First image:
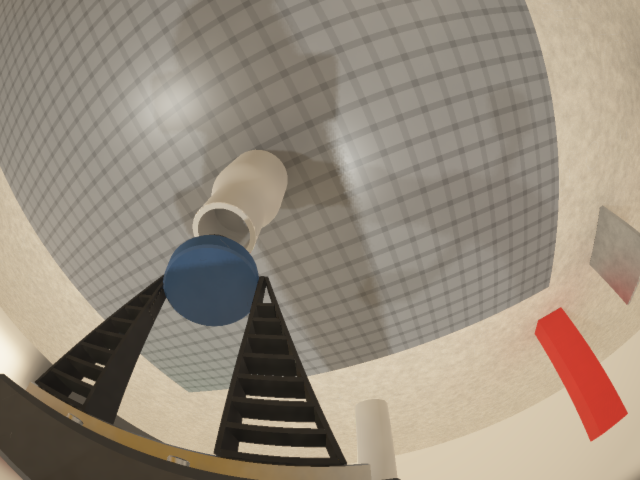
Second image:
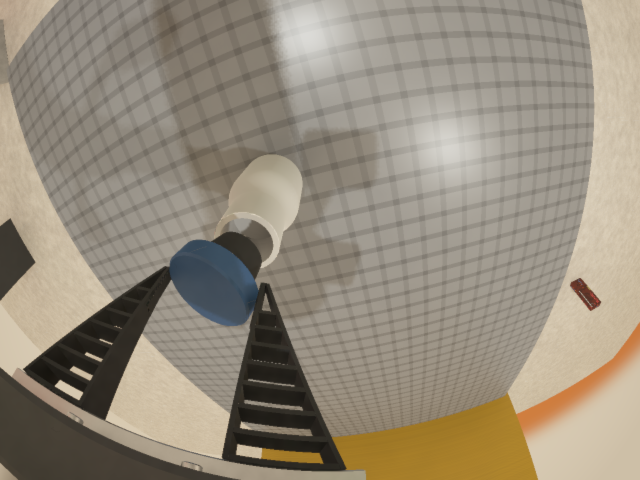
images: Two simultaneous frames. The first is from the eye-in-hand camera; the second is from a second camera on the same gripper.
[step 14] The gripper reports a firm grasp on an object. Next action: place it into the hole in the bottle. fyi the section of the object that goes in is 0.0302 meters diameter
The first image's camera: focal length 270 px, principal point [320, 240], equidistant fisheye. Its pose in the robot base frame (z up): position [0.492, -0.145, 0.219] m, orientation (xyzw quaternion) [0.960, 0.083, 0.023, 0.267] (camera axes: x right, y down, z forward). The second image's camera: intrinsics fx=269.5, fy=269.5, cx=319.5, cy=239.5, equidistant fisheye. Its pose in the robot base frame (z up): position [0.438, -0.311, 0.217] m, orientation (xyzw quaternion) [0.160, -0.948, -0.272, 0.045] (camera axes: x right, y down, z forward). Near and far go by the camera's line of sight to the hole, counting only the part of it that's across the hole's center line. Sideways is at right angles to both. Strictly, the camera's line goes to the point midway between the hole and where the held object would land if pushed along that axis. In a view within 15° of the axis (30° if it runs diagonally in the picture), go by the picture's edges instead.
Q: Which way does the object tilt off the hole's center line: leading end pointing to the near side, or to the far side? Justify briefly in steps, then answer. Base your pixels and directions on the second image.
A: Leading end at [239, 253]
20 mm back along its center line: [217, 279]
If it were straight, that would be at [228, 279]
The difference has a component of 5.5 px to the far side
At about 1.58 px/mm, that's 5.5 / 1.58 = 3.5 mm
Its back end leans asin(3.5 / 20) = 10° that way, so its leading end points to the near side
Answer: near side
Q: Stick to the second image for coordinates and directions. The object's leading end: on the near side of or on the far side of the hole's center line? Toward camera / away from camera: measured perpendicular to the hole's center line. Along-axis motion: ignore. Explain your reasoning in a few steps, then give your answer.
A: The second image: leading end at [239, 253], hole at [245, 243]
The first image: leading end at [214, 257], hole at [223, 233]
Let g be the gap along the axis, d the offset away from the second image's camera, and s the offset to the right in the second image
s ≈ -1.1 mm
In the second image it looks 6.2 mm out along the axis: 0.59 g + 0.81 d + 0.01 s = 6.2
In the first image it looks 12.5 mm out along the axis: 0.58 g - 0.77 d + 0.25 s = 12.5
Solving: g = 16.4 mm, d = -4.3 mm
Answer: near side
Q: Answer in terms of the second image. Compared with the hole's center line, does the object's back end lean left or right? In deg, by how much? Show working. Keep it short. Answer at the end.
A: Leading end at [239, 253]
20 mm back along its center line: [217, 279]
If it were straight, that would be at [228, 279]
The difference has a component of 10.5 px left
At about 2.23 px/mm, that's 10.5 / 2.23 = 4.7 mm
Its back end leans asin(4.7 / 20) = 14° that way, so its leading end points right
Answer: left, 14°
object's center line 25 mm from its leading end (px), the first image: [211, 284]
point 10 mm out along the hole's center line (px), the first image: [217, 243]
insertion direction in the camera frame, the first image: [0.00, -0.52, 0.86]
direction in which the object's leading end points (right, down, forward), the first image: [-0.28, -0.42, 0.86]
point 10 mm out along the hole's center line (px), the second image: [241, 253]
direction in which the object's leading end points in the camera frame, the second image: [0.29, -0.54, 0.79]
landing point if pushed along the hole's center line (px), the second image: [246, 236]
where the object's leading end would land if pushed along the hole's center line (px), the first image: [224, 240]
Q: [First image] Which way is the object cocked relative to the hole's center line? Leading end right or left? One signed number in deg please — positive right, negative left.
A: -10
